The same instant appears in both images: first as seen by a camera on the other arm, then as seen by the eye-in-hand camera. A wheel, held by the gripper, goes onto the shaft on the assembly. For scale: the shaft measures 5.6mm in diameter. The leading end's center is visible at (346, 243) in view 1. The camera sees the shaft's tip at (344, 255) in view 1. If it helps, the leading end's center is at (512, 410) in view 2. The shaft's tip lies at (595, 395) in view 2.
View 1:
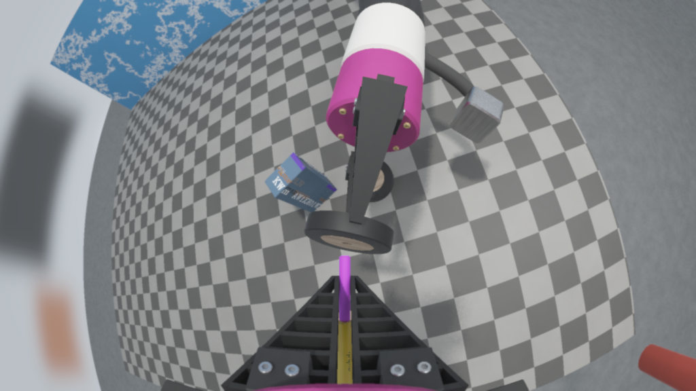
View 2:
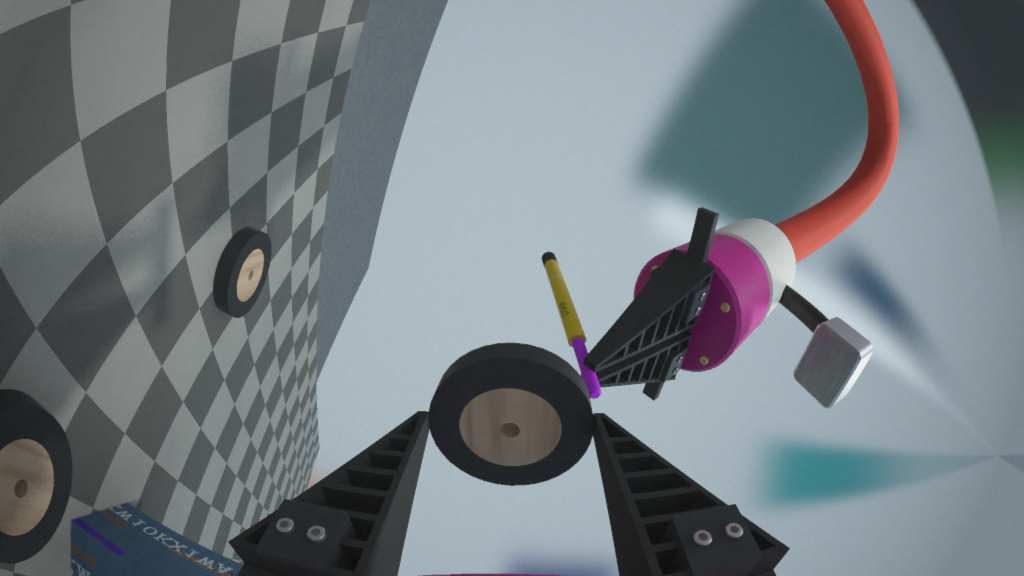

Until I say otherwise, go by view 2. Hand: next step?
Swing the wheel's rear end 5° to the right and 14° away from the viewer, pivoting on its leading end. Move the wheel 31 mm to the right and 10 mm away from the viewer. Then slide it straight on.
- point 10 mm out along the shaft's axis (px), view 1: (344, 235)
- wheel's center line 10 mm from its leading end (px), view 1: (350, 228)
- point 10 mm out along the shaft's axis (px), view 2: (601, 414)
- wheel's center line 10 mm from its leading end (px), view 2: (510, 427)
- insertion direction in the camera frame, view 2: [-0.06, -0.50, 0.87]
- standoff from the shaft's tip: 7 mm
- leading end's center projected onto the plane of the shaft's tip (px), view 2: (511, 396)
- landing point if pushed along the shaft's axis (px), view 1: (346, 254)
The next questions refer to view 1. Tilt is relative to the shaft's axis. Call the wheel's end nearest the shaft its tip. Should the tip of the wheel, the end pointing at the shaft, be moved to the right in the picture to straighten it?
Yes
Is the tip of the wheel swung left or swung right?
It's swung left.
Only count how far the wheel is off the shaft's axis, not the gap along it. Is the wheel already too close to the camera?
No
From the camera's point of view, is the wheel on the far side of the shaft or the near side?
The far side
